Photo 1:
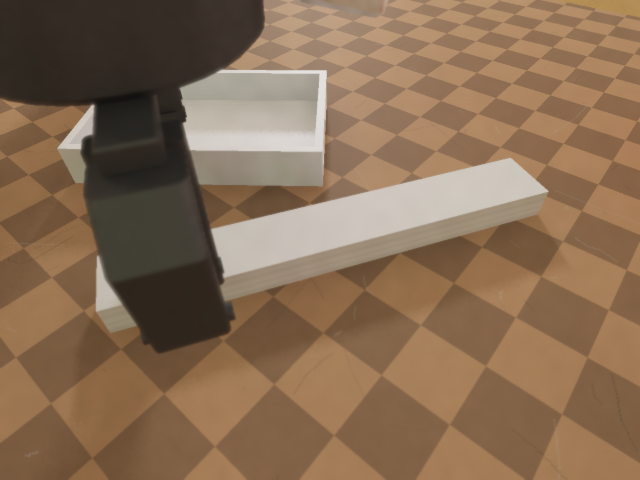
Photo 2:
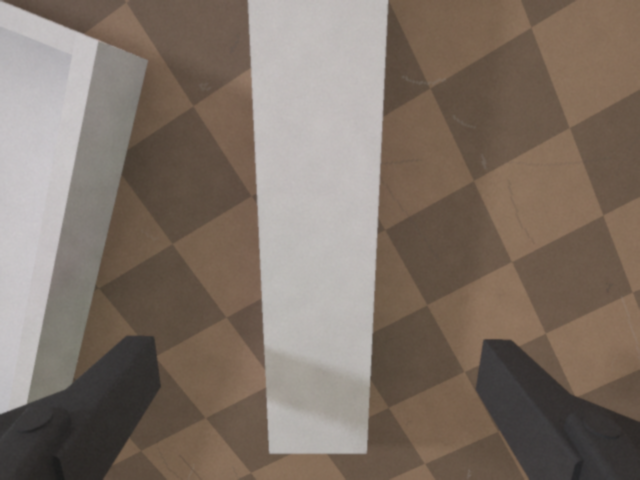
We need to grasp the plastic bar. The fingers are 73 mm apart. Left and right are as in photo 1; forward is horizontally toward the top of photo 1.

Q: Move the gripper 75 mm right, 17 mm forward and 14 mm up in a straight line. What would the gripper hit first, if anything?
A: Nothing
